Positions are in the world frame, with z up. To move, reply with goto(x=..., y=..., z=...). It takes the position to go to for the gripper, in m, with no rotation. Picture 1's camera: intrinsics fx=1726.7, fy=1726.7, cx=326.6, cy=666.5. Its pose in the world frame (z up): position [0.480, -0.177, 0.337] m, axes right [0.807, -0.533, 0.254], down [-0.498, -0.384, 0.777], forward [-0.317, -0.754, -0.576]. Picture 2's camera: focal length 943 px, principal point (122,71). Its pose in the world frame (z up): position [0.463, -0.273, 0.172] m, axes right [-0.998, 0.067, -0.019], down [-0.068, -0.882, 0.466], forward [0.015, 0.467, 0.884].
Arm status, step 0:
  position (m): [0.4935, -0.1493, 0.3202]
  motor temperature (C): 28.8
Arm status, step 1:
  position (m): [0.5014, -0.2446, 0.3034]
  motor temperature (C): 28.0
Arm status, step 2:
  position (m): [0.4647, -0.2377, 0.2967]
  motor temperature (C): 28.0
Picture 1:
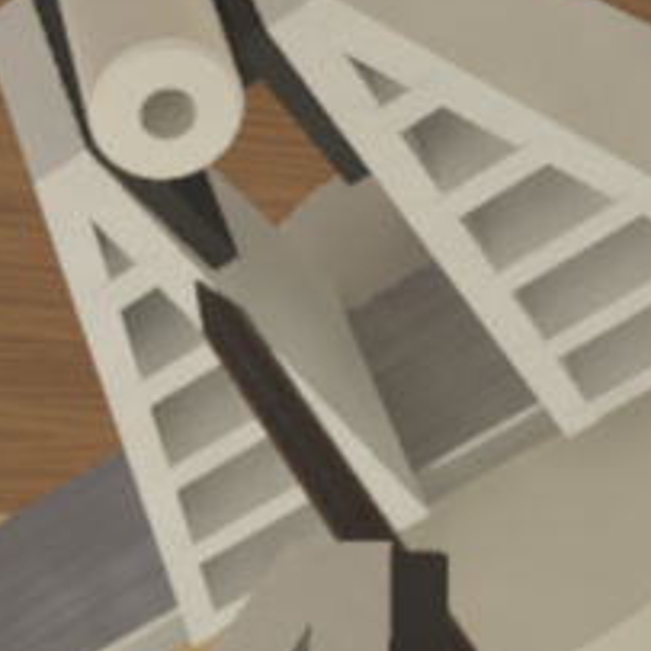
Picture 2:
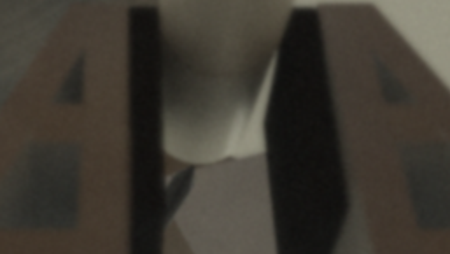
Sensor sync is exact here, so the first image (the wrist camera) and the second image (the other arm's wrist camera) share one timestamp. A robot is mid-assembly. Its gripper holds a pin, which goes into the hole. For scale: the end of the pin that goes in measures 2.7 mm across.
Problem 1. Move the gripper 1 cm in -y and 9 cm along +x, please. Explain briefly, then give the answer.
Now at [0.4647, -0.2377, 0.2967]
Move by [0.0900, -0.0100, 0.0000]
x: 0.4647 + 0.0900 = 0.5547
y: -0.2377 - 0.0100 = -0.2477
z: 0.2967 + 0.0000 = 0.2967
Answer: goto(x=0.5547, y=-0.2477, z=0.2967)
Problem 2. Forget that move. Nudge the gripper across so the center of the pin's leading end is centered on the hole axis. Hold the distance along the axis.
goto(x=0.4655, y=-0.2386, z=0.2967)
